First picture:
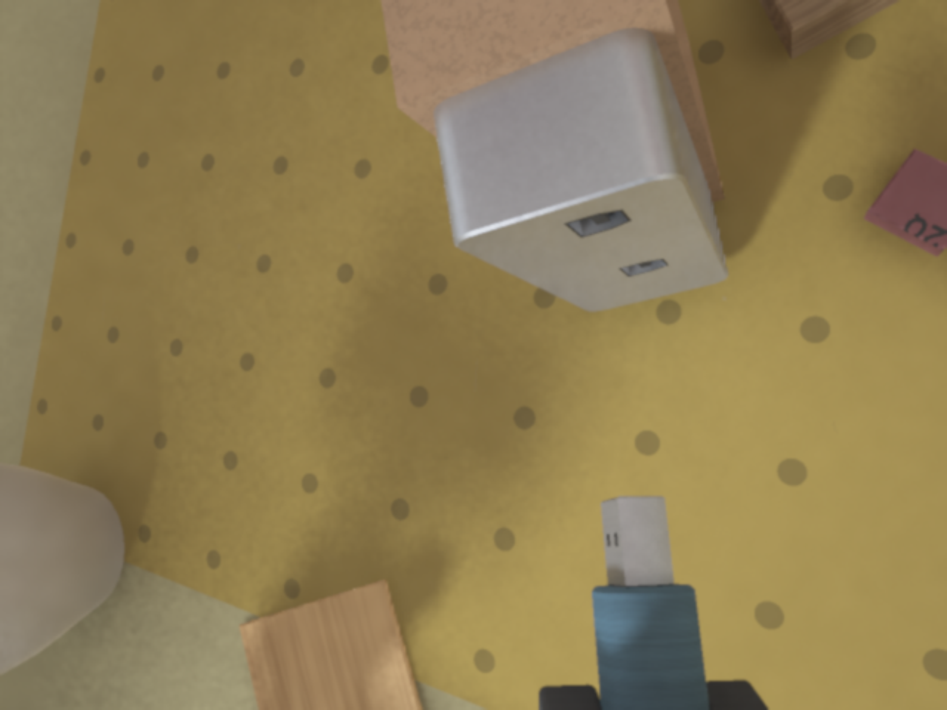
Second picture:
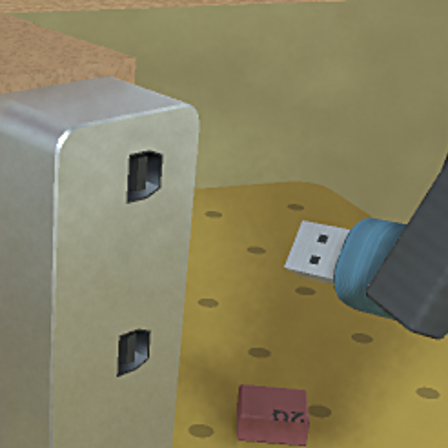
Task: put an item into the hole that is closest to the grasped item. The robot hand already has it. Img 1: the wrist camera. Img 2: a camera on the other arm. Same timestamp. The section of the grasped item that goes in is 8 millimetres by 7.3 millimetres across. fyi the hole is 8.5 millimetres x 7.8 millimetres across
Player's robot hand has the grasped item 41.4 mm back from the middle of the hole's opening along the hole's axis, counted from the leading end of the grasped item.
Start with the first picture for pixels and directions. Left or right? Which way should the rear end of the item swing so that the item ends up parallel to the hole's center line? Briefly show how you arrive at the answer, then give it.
Tip at (633, 498)
20 mm back along its center line: (647, 647)
If it were straight, that would be at (660, 641)
The difference has a component of 13.5 px left
At about 7.35 px/mm, that's 13.5 / 7.35 = 1.8 mm
Its rear end leans asin(1.8 / 20) = 5° that way, so its tip points right
So: right
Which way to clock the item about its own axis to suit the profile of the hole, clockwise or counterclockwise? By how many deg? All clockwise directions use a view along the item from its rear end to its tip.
32° counterclockwise
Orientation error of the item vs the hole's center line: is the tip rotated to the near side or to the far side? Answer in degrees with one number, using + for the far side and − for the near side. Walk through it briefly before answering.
If it were straight, the item would be seen about 95° from end-on
It's seen about 86° from end-on
Its rear end leans 95 - 86 = 9° to the near side, so its tip points to the far side
So: 9
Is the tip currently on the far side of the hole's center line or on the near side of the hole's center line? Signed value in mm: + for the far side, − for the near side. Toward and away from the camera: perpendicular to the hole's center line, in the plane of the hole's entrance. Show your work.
The first picture: tip at (633, 498), hole at (599, 223)
The second picture: tip at (305, 251), hole at (144, 175)
Let g be the gap along the axis, d the offset away from the first picture's camera, and s the offset to the right in the first picture
s ≈ -2.9 mm
In the first picture it looks 39.7 mm out along the axis: 0.95 g + 0.3 d = 39.7
In the second picture it looks 1.3 mm across the axis (down is positive): 0.97 d - 0.24 s = 1.3
Solving: g = 41.6 mm, d = 0.6 mm
So: 0.6
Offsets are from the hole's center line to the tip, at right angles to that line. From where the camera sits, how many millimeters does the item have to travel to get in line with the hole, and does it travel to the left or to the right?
2.9 mm, to the right
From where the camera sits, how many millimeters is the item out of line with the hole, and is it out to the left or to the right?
2.9 mm, to the left
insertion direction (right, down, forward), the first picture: [-0.16, -0.97, 0.16]
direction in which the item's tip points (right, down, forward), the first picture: [-0.03, -0.95, 0.30]
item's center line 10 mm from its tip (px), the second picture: (352, 262)
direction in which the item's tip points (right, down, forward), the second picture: [-0.65, -0.27, 0.71]
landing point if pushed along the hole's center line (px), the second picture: (133, 178)
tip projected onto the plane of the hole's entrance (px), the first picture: (580, 228)
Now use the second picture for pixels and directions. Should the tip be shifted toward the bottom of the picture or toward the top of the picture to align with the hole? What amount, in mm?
1.3 mm up
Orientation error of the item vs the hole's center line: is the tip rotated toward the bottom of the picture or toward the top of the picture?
down
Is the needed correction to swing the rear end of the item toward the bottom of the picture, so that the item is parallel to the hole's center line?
yes
